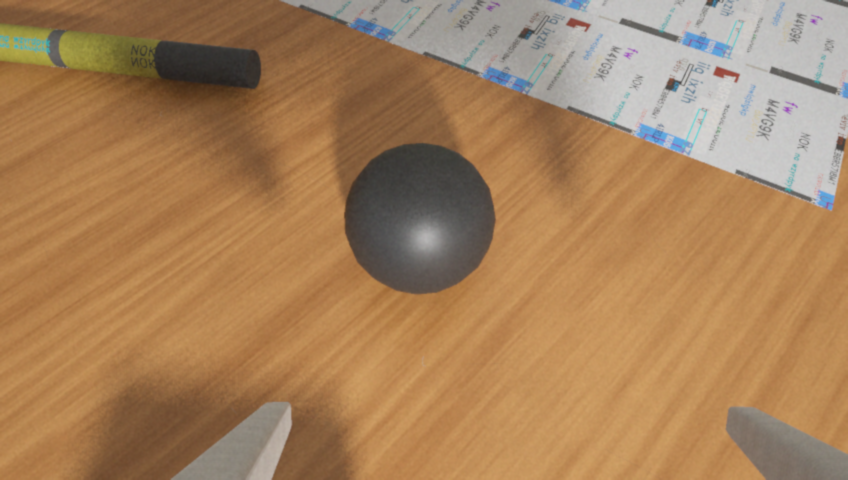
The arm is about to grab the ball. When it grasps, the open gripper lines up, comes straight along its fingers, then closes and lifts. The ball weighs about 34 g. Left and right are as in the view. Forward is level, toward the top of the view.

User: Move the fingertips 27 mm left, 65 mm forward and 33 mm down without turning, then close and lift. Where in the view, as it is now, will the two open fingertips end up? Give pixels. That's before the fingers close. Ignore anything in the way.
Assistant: (251, 237) and (531, 240)

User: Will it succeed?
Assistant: Yes

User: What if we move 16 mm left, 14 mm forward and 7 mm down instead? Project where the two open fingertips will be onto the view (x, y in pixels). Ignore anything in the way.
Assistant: (233, 360) and (622, 364)

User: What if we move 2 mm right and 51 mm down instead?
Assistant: (332, 466) and (649, 469)

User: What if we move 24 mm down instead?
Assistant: (310, 443) and (680, 446)

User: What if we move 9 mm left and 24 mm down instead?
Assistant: (274, 443) and (645, 446)

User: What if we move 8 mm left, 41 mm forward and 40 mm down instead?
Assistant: (307, 317) and (599, 320)

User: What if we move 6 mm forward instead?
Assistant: (294, 387) and (718, 391)
